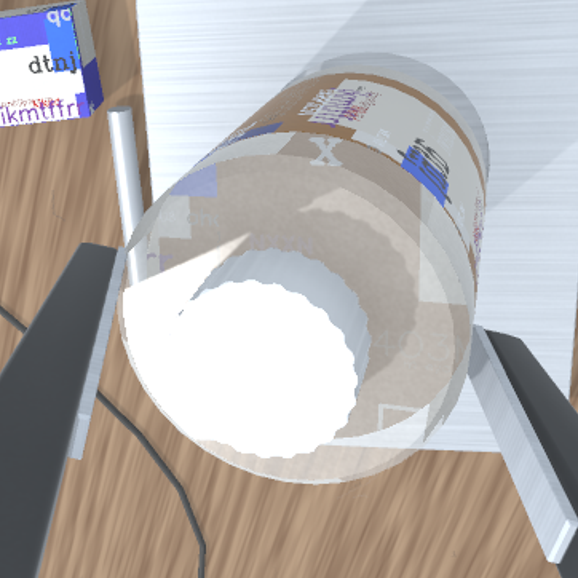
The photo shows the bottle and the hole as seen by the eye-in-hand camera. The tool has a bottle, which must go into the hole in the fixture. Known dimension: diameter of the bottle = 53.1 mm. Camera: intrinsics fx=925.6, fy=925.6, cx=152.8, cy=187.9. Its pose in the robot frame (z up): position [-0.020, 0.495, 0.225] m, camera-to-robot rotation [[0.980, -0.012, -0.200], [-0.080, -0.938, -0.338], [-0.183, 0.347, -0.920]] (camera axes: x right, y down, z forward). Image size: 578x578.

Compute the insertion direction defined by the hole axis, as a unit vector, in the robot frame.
[0.00, 0.00, -1.00]
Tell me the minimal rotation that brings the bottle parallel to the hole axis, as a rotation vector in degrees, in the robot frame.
[3, 10, 0]
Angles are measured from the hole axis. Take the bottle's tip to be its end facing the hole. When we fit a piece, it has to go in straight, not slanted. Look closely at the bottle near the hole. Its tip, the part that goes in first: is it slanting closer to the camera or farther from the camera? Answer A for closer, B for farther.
B
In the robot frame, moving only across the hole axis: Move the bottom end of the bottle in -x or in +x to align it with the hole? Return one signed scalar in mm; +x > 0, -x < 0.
2.1
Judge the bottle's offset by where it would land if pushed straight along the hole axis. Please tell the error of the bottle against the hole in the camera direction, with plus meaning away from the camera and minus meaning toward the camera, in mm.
-0.8 mm
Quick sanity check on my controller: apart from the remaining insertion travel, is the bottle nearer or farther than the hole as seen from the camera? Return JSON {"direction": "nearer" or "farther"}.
{"direction": "nearer"}
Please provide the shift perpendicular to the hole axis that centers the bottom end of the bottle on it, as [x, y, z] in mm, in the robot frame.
[2.1, -0.7, 0.0]
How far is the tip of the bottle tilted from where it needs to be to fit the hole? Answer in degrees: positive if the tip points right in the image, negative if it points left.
+9.6°
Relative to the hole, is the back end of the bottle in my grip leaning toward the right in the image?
No
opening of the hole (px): (366, 167)
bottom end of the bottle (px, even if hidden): (358, 183)
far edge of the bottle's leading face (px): (365, 286)
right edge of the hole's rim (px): (489, 158)
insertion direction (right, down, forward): [0.18, -0.35, 0.92]
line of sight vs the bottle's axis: 18.9°
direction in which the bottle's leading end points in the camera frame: [0.35, -0.29, 0.89]
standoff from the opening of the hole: 12.6 mm
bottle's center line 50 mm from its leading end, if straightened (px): (365, 284)
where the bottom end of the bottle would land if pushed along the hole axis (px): (357, 164)
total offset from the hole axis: 2.2 mm
